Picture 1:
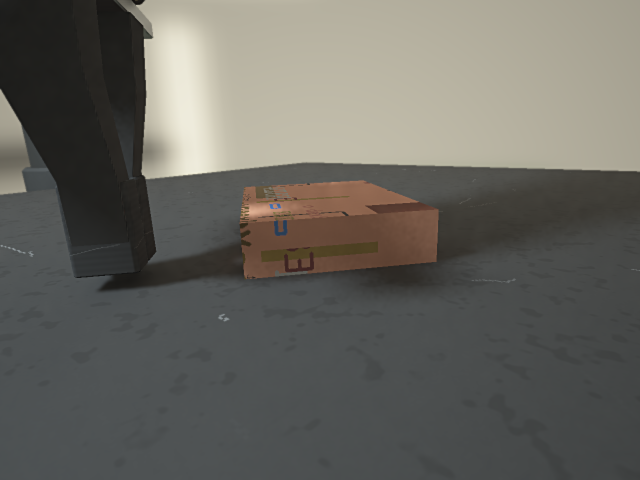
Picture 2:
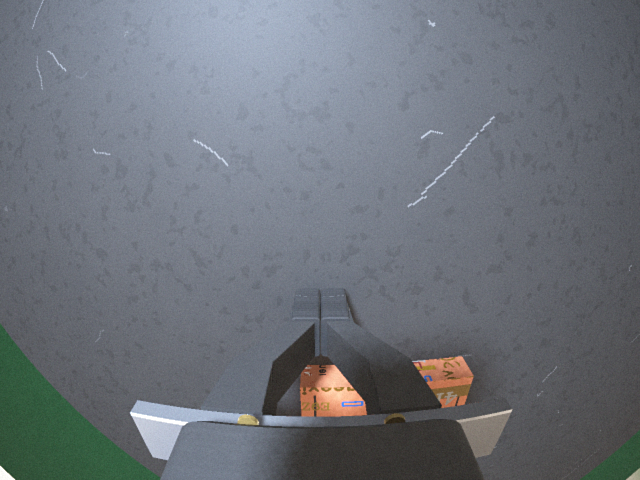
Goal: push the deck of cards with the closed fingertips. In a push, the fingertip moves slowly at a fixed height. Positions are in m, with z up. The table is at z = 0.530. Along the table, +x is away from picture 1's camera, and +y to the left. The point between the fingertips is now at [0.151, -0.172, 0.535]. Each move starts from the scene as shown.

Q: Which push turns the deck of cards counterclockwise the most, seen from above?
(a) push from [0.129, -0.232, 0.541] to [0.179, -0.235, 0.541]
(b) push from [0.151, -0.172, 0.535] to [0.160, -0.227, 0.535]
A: (b)

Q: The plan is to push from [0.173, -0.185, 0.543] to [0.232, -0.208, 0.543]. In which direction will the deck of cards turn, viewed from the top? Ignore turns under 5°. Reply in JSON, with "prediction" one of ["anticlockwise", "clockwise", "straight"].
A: {"prediction": "clockwise"}

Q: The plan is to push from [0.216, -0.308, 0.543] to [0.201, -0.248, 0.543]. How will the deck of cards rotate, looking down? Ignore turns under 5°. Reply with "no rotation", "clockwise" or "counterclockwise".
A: no rotation

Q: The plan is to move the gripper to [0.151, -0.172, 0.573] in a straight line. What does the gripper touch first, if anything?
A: Nothing

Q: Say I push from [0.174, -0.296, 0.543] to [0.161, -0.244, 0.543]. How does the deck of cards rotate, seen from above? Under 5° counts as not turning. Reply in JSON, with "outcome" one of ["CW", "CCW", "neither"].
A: {"outcome": "CW"}

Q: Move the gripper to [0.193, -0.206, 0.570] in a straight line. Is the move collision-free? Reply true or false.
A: true

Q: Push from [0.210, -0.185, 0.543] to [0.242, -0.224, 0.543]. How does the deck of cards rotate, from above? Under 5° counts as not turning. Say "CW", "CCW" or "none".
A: CW

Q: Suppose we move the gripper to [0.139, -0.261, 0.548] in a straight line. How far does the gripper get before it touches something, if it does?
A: About 0.033 m

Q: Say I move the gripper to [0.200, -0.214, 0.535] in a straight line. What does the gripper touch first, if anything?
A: The deck of cards

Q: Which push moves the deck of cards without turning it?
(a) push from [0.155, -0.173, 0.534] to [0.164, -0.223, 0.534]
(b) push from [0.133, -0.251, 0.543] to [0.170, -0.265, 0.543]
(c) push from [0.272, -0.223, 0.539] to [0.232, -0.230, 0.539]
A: (c)

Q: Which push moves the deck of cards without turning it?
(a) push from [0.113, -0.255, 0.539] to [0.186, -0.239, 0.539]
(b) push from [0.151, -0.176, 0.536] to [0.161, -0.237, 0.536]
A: (a)
